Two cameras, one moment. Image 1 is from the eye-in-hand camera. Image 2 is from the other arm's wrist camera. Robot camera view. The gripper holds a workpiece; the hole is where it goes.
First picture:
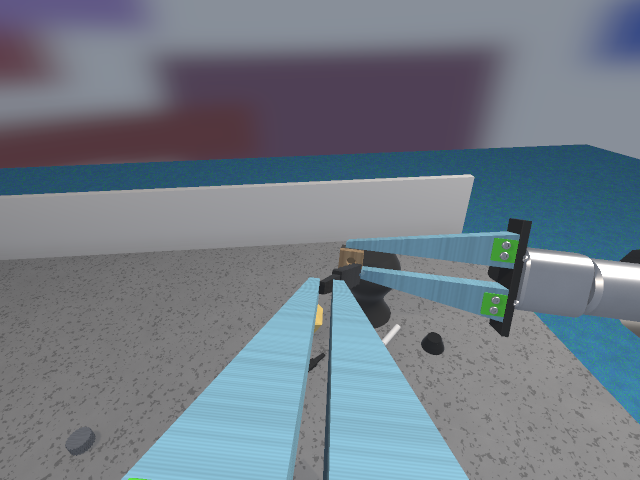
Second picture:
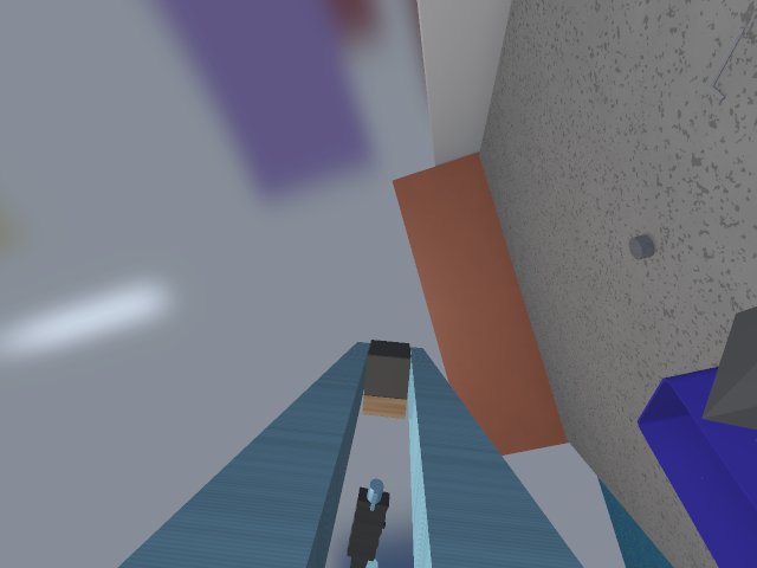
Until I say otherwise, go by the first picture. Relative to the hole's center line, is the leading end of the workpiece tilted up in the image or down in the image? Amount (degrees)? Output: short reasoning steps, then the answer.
Leading end at (359, 272)
50 mm back along its center line: (332, 283)
If it were straight, that would be at (357, 297)
The difference has a component of 11.9 px up in the image
At about 1.93 px/mm, that's 11.9 / 1.93 = 6.2 mm
Its rear end leans asin(6.2 / 50) = 7° that way, so its leading end points down in the image
Final answer: down, 7°
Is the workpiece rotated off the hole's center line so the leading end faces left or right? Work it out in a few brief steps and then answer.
Leading end at (359, 272)
50 mm back along its center line: (332, 283)
If it were straight, that would be at (357, 297)
The difference has a component of 25.1 px left
At about 2.0 px/mm, that's 25.1 / 2.0 = 12.6 mm
Its rear end leans asin(12.6 / 50) = 15° that way, so its leading end points right
Final answer: right
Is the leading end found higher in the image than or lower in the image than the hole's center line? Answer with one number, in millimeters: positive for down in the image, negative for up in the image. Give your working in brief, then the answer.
Leading end at (359, 272), hole at (350, 261)
Gap along the axis ≈ 30.5 mm
Pushed straight in, it lands at (359, 262)
Its miss has a component of 0.5 px down in the image
Scale that way ≈ 1.29 px/mm
Offset = 0.5 / 1.29 = 0.4 mm
Final answer: 0.4
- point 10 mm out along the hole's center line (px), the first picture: (350, 264)
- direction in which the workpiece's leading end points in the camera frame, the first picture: [0.38, 0.00, 0.93]
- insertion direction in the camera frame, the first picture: [0.13, -0.13, 0.98]
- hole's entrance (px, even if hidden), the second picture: (384, 405)
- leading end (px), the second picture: (376, 485)
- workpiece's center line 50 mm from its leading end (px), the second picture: (359, 558)
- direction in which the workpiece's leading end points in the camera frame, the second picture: [0.16, -0.90, -0.41]
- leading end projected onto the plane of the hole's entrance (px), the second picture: (383, 414)
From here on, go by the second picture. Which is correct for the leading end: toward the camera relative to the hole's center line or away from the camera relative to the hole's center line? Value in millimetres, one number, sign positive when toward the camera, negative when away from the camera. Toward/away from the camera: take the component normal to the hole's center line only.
6.9
